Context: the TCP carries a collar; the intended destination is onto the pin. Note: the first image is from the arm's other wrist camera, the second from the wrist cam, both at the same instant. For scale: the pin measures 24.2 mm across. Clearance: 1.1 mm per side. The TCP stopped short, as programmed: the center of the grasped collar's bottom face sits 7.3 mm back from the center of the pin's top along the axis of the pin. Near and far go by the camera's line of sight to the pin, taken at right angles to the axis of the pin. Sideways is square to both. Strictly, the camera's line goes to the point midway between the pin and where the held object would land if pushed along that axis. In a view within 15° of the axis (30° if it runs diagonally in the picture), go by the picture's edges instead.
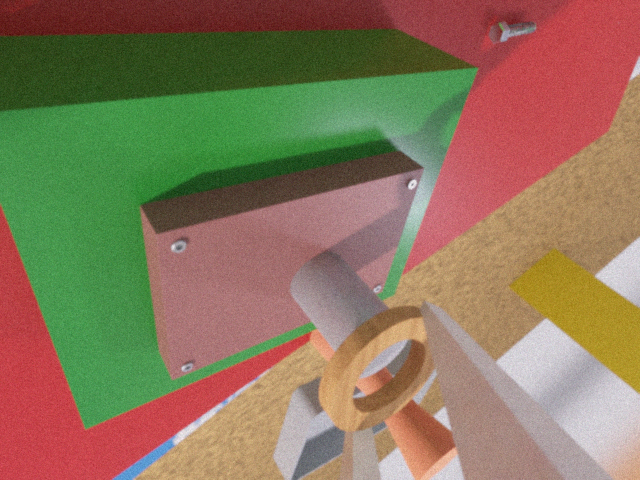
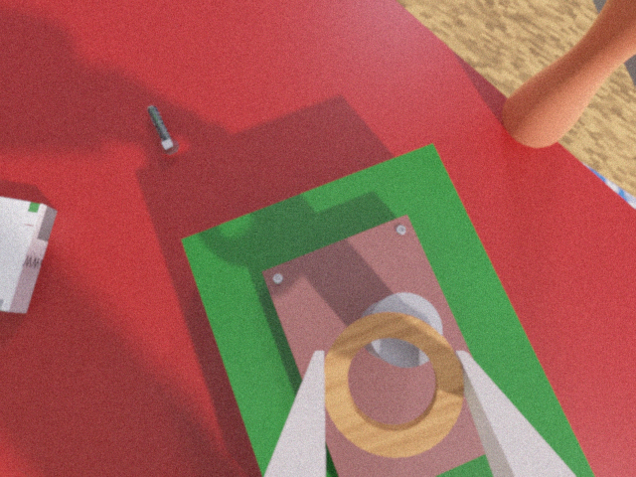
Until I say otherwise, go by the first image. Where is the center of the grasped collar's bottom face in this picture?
[377, 362]

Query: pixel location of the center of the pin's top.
[381, 353]

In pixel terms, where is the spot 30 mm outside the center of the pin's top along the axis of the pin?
[445, 428]

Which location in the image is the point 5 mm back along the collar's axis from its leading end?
[388, 374]

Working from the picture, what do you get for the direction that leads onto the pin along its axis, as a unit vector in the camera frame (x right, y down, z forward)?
[-0.55, -0.59, 0.59]

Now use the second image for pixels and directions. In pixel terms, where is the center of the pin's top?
[405, 329]

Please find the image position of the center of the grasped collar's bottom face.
[390, 379]

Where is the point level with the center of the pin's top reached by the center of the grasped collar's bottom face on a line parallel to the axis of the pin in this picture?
[387, 377]

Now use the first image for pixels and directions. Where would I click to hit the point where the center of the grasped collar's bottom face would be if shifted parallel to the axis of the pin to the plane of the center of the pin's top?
[362, 344]

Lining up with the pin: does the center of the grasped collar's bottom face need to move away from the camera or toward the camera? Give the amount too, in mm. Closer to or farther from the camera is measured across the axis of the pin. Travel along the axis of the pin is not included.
Away, 16.1 mm

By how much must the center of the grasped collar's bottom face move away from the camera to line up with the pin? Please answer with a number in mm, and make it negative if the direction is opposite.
16.1

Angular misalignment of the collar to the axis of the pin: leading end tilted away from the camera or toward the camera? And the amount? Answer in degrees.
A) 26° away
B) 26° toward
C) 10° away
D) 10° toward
C

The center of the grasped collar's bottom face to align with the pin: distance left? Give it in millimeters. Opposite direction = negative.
-3.0

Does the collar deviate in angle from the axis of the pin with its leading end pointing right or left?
Left

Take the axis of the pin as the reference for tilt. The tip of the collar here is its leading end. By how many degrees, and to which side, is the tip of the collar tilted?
3° to the left

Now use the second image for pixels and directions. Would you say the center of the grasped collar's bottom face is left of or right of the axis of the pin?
Left
